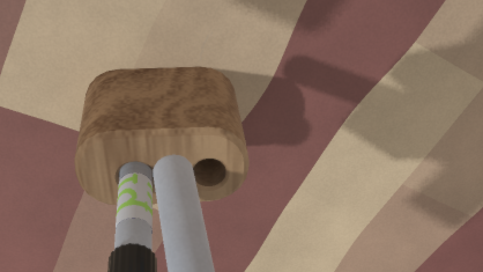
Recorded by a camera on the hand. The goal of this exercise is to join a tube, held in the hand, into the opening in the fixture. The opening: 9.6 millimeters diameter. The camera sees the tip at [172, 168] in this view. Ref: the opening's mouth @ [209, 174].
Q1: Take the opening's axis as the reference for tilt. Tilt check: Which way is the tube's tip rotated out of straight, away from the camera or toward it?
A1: The tip is rotated 10° toward the camera.
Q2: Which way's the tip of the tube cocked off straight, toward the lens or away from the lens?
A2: Toward
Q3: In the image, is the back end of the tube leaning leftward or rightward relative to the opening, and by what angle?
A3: Rightward, 5°
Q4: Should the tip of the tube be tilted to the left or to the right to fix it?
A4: The tip should be tilted to the right.
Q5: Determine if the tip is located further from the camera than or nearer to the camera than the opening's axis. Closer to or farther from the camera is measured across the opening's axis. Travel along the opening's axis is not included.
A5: nearer
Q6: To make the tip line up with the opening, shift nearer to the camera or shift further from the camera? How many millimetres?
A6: further, 20 mm
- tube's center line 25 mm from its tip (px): [188, 255]
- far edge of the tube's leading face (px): [173, 180]
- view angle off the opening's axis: 36°
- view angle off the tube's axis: 45°
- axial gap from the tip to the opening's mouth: 24 mm
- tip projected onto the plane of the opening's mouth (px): [170, 113]
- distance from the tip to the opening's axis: 22 mm
